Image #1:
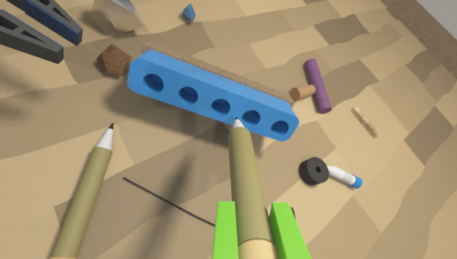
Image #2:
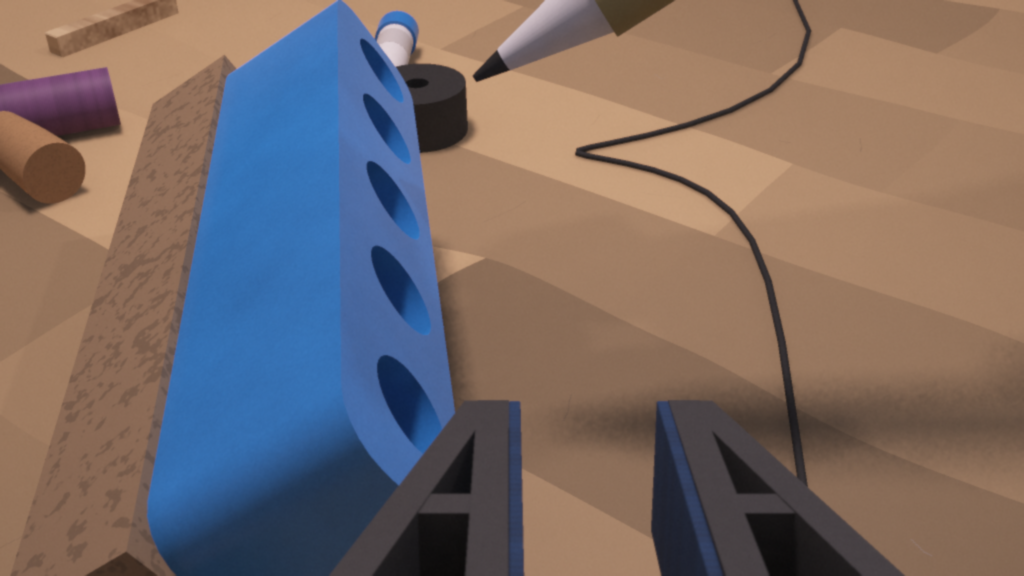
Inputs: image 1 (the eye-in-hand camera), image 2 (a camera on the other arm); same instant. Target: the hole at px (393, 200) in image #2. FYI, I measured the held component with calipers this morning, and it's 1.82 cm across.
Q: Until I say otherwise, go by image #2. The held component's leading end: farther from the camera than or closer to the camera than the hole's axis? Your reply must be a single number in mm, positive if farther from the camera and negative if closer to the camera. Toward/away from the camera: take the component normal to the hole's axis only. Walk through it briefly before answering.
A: Image #2: leading end at (474, 78), hole at (393, 200)
Image #1: leading end at (236, 117), hole at (220, 107)
Let g be the gap along the axis, d the offset away from image #2's camera, and s the offset downward in image #2
s ≈ -12.8 mm
In image #2 it looks 29.4 mm out along the axis: 0.97 g + 0.26 d + 0.01 s = 29.4
In image #1 it looks 14.7 mm across the axis (right is positive): 0.69 d - 0.73 s = 14.7
Solving: g = 28.4 mm, d = 7.8 mm
So: 7.8
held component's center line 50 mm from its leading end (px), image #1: (241, 150)
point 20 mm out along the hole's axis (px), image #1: (220, 116)
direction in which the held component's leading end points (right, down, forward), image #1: [-0.03, -0.50, 0.87]
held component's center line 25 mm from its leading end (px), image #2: (571, 16)
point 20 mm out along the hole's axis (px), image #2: (468, 152)
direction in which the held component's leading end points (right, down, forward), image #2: [-0.84, 0.50, 0.21]
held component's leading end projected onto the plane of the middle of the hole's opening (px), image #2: (369, 146)
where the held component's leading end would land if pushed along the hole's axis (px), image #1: (234, 104)
